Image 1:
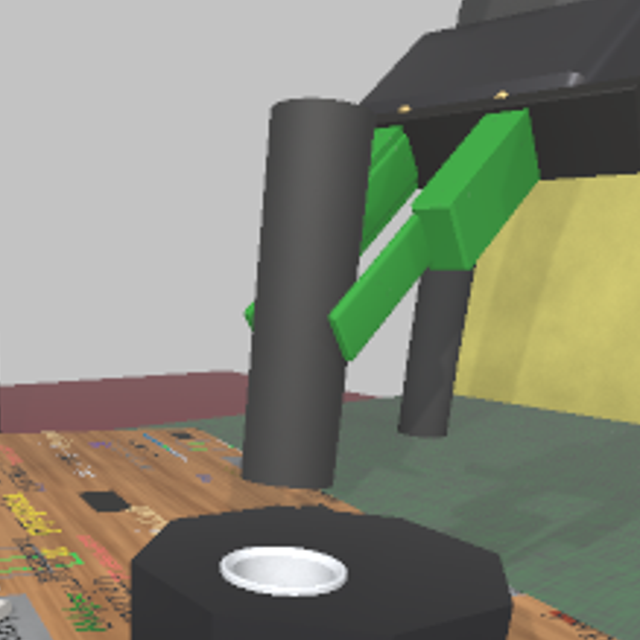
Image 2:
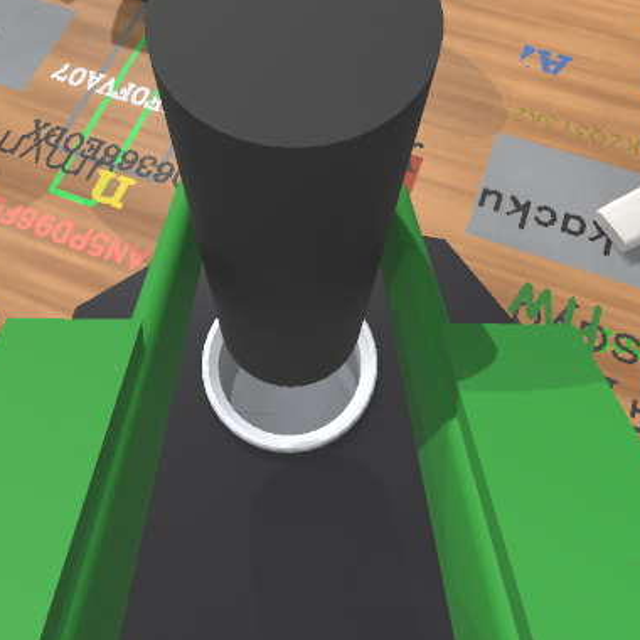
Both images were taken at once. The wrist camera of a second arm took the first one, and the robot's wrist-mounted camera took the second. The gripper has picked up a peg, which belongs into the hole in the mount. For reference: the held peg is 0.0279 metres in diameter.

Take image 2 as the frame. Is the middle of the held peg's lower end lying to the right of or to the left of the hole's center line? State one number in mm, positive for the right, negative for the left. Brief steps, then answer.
Tip at x=290, y=315, hole at x=289, y=359
Gap along the axis ≈ 26.6 mm
Pushed straight in, it lands at x=295, y=359
Its miss has a component of 6.3 px to the right
Scale that way ≈ 4.5 px/mm
Offset = 6.3 / 4.5 = 1.4 mm
=> 1.4
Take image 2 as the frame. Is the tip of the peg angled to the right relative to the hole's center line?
No
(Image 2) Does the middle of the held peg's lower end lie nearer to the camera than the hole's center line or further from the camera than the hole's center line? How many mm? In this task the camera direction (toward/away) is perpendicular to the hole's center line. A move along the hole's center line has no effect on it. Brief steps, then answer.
Image 2: tip at x=290, y=315, hole at x=289, y=359
Image 1: tip at x=286, y=480, hole at x=283, y=565
Let g be the gap along the axis, d the offset away from image 2's camera, and s the offset to the right in image 2
s ≈ 1.4 mm
In image 2 it looks 8.4 mm out along the axis: 0.32 g + 0.95 d - 0.01 s = 8.4
In image 1 it looks 25.4 mm out along the axis: 0.94 g - 0.28 d + 0.18 s = 25.4
Solving: g = 26.7 mm, d = -0.1 mm
=> Nearer, 0.1 mm
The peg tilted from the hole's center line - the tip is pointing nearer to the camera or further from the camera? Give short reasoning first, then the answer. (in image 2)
If it were straight, the peg would be seen about 22° from end-on
It's seen about 16° from end-on
Its rear end leans 22 - 16 = 6° nearer to the camera, so its tip points further from the camera
=> Further
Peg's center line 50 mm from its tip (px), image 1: x=304, y=303
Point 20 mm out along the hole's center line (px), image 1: x=288, y=503
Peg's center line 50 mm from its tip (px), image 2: x=291, y=214
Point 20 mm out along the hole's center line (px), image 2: x=285, y=327
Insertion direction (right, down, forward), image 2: [0.04, 0.53, 0.85]
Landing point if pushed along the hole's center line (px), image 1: x=280, y=564
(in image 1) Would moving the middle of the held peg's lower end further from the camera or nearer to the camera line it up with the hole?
Nearer
